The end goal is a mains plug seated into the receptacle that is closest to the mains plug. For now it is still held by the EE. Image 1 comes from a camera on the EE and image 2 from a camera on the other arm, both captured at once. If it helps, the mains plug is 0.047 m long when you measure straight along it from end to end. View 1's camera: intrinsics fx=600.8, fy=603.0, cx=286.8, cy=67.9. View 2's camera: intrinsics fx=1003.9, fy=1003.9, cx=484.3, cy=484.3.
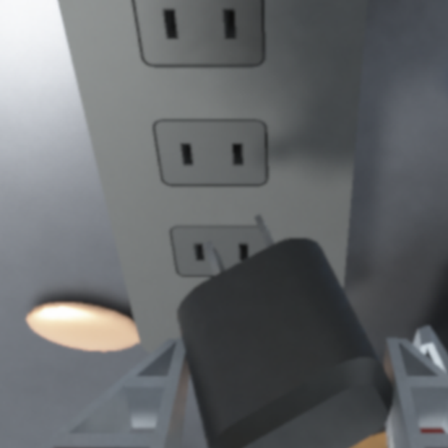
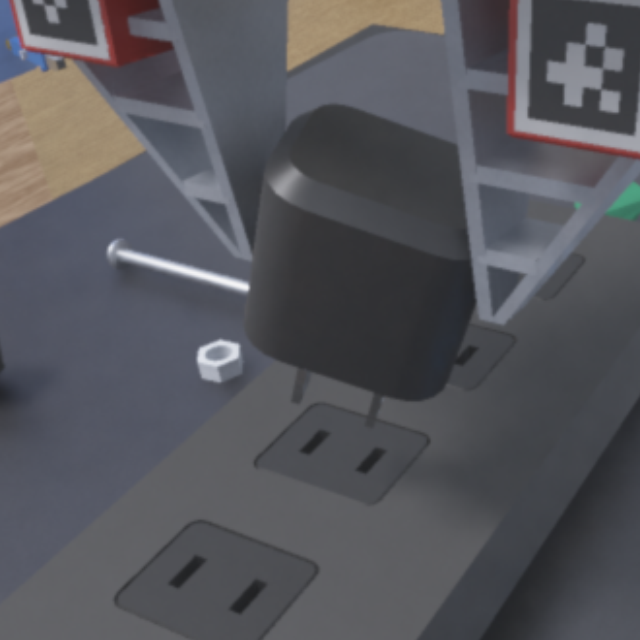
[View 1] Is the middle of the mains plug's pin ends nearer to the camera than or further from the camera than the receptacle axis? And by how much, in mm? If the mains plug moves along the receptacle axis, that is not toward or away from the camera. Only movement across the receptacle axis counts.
further, 7 mm

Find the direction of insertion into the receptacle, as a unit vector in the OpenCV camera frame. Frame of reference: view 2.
[0.04, 0.74, 0.67]

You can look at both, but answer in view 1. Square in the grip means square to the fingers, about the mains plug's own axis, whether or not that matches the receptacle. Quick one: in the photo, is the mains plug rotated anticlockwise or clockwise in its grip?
It's rotated anticlockwise in its grip.

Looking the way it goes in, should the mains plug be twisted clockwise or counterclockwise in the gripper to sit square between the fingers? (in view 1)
It should be twisted clockwise in the gripper.

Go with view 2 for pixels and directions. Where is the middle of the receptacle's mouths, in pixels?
[342, 451]

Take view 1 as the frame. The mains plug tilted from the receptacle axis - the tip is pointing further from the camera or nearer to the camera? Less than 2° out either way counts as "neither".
further

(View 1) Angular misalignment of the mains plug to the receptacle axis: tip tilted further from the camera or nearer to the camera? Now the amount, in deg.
further, 5°

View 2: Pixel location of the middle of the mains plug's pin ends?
[336, 404]

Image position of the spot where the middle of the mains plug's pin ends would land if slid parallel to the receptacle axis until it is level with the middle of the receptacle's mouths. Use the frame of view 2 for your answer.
[350, 487]

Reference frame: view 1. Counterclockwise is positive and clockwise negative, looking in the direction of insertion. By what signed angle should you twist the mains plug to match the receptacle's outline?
-19°

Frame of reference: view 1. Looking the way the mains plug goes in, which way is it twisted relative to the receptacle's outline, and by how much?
Counterclockwise, 19°

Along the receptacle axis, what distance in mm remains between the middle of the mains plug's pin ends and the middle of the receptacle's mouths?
19 mm

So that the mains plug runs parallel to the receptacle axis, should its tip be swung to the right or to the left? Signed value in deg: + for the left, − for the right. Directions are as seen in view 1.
-19

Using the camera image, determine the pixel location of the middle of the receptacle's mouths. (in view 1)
[212, 154]

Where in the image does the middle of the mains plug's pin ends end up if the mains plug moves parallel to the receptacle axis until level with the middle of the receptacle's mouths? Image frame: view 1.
[241, 177]

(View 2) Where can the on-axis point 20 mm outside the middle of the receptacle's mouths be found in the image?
[327, 363]

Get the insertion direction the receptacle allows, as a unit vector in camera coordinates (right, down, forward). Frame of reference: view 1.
[0.00, -0.56, 0.83]

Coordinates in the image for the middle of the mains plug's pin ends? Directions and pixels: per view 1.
[236, 235]

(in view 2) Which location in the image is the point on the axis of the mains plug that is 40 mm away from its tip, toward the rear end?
[386, 209]

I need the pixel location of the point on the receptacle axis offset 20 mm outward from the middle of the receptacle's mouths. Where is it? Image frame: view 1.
[203, 215]
